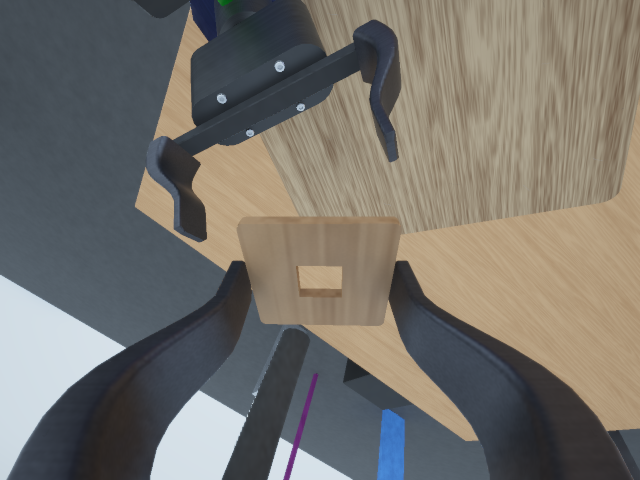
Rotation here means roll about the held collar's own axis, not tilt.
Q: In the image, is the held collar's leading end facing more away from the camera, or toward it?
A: away
